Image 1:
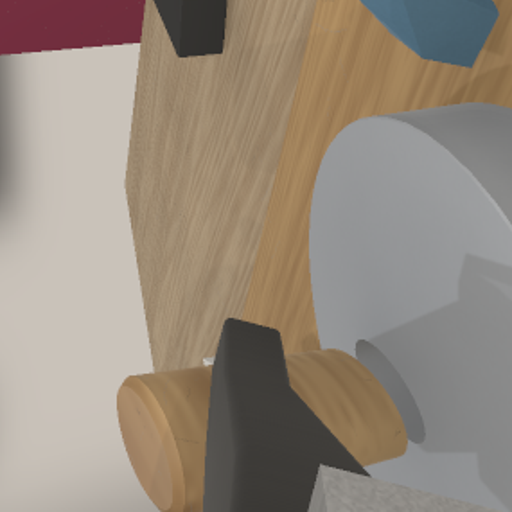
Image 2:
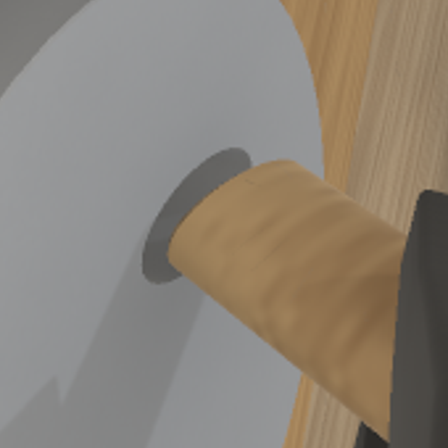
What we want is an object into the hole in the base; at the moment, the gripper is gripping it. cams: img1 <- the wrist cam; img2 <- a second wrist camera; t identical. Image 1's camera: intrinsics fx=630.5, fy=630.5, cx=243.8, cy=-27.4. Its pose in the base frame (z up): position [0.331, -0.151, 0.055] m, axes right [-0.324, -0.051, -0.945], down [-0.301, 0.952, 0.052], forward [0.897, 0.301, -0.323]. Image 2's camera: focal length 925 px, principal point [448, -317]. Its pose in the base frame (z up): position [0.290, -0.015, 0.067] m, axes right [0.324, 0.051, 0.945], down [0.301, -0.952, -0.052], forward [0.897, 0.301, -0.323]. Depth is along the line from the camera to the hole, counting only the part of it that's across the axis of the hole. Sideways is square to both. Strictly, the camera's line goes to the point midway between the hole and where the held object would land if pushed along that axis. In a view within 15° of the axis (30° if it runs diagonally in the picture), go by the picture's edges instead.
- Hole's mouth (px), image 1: [386, 387]
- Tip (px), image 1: [364, 398]
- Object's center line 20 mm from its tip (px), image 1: [278, 415]
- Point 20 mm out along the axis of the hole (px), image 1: [287, 418]
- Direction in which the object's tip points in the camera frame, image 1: [0.82, 0.21, 0.53]
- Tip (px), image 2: [234, 206]
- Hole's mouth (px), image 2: [202, 211]
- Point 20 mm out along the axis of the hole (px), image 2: [346, 233]
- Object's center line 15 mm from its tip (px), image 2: [324, 272]
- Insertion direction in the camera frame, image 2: [-0.94, 0.05, 0.32]
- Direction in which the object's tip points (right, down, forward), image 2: [-0.82, -0.21, 0.53]
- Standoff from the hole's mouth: 4 mm
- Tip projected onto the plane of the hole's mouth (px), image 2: [203, 202]
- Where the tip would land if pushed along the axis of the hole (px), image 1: [386, 391]
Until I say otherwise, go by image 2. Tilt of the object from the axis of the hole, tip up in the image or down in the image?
Up
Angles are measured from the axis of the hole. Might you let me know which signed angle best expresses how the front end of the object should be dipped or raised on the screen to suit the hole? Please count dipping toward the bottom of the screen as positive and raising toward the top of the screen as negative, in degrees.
+20°
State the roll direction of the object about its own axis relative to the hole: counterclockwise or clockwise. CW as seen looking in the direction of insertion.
Clockwise
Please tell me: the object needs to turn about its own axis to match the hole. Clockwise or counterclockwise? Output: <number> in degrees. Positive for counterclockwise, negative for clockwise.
5
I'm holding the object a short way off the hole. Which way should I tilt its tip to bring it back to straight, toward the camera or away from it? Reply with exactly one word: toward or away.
toward
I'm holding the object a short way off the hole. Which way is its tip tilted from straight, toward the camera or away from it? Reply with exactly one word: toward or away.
away
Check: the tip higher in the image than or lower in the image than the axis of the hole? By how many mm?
1 mm higher
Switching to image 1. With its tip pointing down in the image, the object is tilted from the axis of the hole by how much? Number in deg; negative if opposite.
3
